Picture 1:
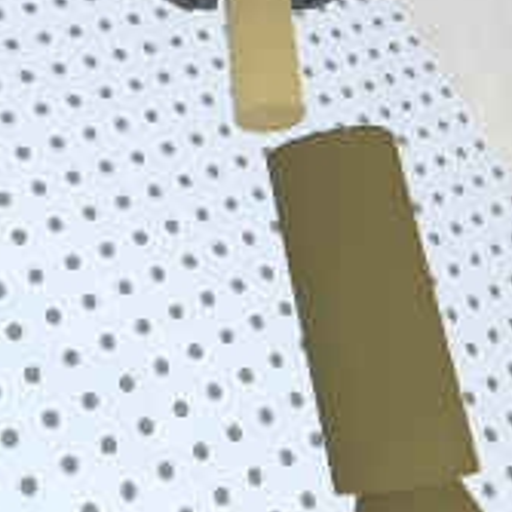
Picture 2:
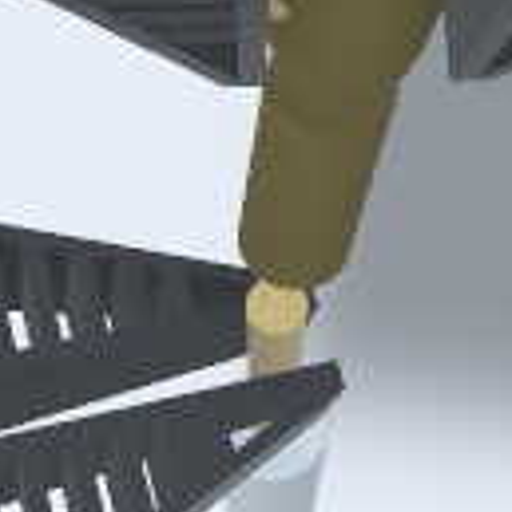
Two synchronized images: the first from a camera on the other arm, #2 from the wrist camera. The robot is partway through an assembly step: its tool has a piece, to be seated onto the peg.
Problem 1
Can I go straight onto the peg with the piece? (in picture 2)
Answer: Not yet. Swing the piece's back end 5° left and 9° toward the camera, pivoting on its leading end. Move the piece 1 mm left and 5 mm toward the camera. Then push it straight on.
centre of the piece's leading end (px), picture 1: (328, 144)
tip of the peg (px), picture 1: (269, 118)
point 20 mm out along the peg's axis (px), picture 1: (298, 407)
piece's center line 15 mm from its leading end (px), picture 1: (376, 350)
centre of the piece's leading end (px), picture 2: (293, 241)
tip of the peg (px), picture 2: (277, 304)
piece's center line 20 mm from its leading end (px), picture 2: (325, 108)
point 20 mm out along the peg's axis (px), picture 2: (280, 217)
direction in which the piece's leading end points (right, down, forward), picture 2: [-0.12, 0.62, 0.78]
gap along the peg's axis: 1 mm
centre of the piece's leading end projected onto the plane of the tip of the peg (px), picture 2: (293, 245)
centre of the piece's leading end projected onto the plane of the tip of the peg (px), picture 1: (326, 132)
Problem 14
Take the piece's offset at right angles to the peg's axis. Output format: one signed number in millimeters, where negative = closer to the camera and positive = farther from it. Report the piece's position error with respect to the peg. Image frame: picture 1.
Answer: 4
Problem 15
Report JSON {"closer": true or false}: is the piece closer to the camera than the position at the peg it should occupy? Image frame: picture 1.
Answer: {"closer": false}
